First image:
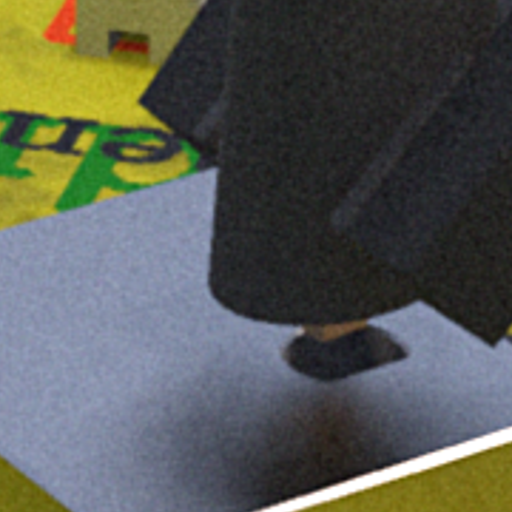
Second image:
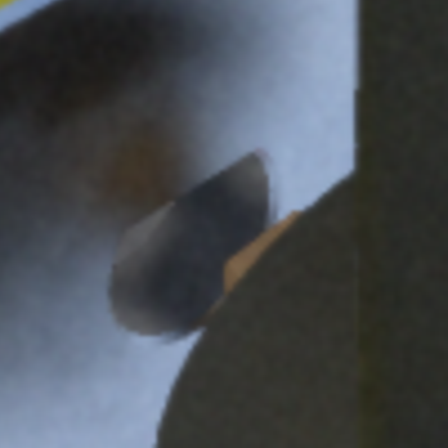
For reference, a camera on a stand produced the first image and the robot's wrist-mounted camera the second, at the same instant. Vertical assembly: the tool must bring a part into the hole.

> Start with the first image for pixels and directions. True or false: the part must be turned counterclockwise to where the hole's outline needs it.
False

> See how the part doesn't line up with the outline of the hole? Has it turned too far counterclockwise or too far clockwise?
counterclockwise

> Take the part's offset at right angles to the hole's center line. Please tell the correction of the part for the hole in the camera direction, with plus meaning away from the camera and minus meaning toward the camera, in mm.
+1 mm

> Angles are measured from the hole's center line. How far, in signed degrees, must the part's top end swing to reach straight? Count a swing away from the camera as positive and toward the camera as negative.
+4°

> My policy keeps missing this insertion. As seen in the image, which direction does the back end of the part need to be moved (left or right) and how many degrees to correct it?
Left, 3 degrees

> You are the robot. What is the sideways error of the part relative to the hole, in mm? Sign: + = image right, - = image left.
-1 mm
